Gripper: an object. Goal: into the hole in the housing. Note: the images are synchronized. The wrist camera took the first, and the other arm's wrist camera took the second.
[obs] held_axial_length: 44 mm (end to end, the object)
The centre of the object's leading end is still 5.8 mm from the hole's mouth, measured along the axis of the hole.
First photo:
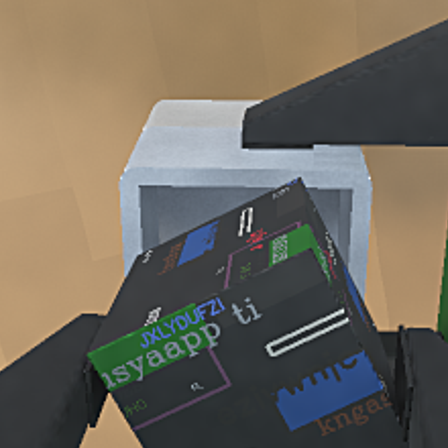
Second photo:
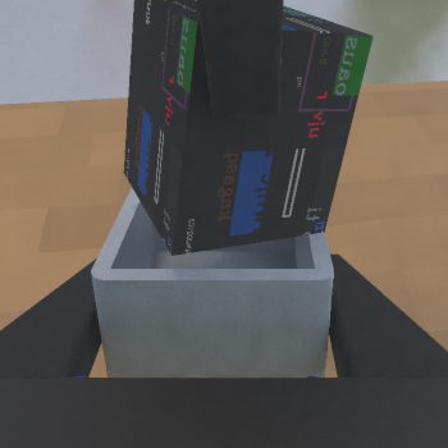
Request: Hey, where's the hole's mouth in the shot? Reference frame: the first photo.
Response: (246, 280)
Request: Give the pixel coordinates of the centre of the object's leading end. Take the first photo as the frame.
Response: (259, 293)
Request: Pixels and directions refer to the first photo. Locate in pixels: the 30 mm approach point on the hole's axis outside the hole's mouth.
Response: (241, 366)
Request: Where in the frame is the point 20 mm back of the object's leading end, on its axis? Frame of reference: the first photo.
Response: (257, 335)
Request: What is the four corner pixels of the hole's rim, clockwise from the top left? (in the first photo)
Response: (138, 185), (353, 188), (342, 366), (147, 365)
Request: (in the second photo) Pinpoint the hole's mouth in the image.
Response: (218, 217)
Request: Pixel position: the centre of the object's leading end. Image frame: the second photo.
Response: (219, 201)
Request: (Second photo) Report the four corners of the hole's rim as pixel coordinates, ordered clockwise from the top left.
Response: (149, 179), (297, 179), (315, 268), (110, 268)
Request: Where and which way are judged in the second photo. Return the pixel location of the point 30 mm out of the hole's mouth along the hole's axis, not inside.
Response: (215, 99)
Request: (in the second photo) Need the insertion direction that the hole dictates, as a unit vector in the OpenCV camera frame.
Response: [0.00, 0.92, 0.40]
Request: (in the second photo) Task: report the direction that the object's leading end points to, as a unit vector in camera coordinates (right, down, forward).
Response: [-0.15, 0.91, 0.39]
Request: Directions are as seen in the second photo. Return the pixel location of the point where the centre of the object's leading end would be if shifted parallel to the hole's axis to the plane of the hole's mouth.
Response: (219, 223)
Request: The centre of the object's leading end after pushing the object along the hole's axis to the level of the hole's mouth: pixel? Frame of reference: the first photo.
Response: (259, 279)
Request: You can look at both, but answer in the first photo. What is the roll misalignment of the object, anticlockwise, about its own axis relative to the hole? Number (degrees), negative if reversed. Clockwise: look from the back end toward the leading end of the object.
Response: 27
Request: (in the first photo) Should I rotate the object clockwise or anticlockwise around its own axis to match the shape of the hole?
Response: Clockwise
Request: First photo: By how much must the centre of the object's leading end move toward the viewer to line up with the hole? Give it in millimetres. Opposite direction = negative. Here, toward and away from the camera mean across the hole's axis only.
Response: -1
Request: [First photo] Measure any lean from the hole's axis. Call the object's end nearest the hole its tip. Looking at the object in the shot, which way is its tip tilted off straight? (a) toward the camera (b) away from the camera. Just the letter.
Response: b
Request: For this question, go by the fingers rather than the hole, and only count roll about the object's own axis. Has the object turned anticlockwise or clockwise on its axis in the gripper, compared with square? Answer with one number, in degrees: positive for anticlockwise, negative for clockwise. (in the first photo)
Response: 28
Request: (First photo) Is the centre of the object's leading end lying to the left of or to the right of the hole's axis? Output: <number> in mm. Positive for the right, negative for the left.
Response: 3
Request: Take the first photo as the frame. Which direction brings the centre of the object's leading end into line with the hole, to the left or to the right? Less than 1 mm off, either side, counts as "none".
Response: Left
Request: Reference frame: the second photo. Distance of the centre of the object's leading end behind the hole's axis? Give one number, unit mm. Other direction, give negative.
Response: -3
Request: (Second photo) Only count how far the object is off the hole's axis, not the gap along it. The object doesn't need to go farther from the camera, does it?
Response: Yes, it does.
